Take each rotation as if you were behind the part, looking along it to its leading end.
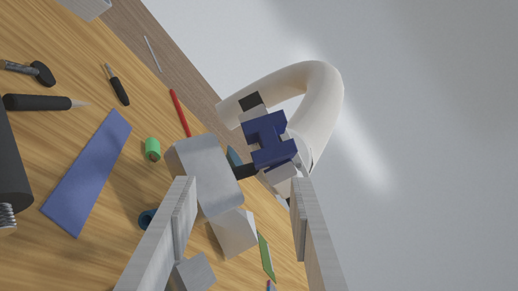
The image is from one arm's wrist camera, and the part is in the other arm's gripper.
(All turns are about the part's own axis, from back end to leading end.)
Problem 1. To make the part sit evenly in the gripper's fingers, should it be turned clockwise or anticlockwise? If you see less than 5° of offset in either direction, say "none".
Clockwise
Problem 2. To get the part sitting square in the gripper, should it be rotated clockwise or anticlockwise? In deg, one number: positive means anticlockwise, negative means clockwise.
-7
